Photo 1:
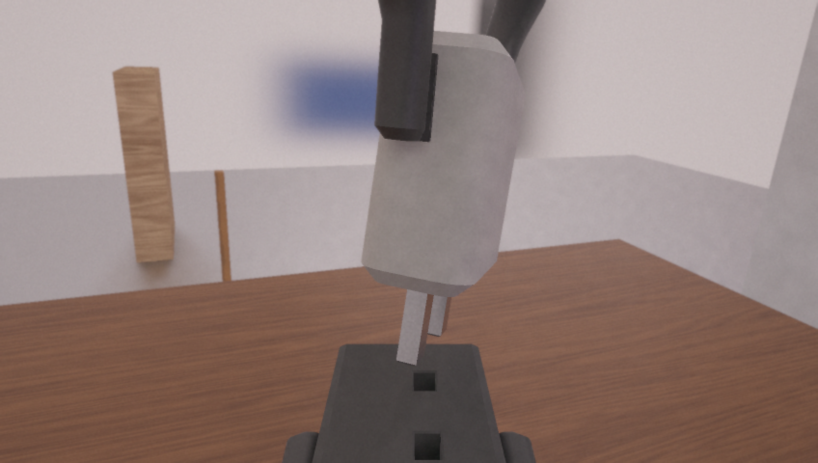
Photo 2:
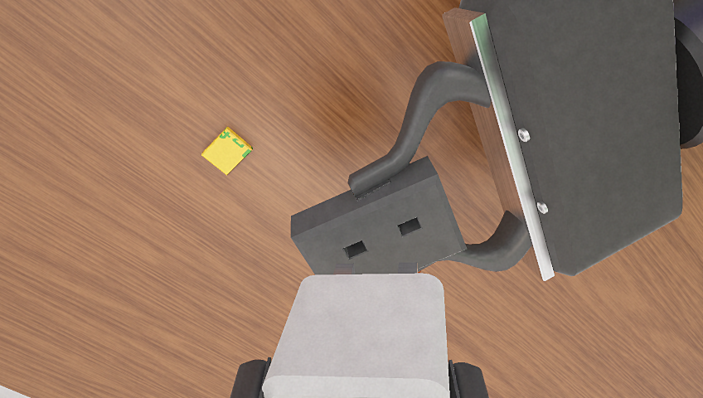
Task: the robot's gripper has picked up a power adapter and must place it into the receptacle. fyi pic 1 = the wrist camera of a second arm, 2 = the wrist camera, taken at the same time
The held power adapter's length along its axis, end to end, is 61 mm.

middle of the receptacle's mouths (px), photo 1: (426,409)
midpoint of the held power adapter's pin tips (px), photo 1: (423,345)
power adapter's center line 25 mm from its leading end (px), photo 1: (442,231)
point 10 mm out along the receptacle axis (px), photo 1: (426,369)
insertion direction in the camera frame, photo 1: [0.00, 0.95, 0.31]
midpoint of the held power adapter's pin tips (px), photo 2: (376,266)
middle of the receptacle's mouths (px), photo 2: (382,238)
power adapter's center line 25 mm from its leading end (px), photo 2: (369,315)
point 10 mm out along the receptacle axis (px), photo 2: (386,255)
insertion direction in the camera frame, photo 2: [-0.11, -0.52, 0.85]
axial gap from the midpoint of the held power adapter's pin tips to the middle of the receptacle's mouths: 13.0 mm
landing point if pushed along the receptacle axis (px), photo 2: (371,244)
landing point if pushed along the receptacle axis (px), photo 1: (423,396)
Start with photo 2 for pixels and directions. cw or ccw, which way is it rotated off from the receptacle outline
cw
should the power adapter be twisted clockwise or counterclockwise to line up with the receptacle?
counterclockwise
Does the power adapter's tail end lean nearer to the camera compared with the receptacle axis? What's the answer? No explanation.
yes
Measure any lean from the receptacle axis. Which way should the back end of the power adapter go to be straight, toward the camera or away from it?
Away from the camera, by 7°.
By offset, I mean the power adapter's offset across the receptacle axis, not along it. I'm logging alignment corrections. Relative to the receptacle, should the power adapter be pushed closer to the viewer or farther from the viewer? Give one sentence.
It should be pushed closer to the viewer.
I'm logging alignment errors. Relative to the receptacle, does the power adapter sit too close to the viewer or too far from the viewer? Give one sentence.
It sits too far from the viewer.
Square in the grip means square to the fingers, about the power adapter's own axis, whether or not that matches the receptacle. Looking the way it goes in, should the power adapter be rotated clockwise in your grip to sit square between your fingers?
Yes
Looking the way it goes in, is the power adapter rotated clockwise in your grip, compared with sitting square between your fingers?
No
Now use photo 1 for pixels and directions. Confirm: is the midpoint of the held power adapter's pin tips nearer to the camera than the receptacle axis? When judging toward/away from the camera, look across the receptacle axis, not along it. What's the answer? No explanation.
no
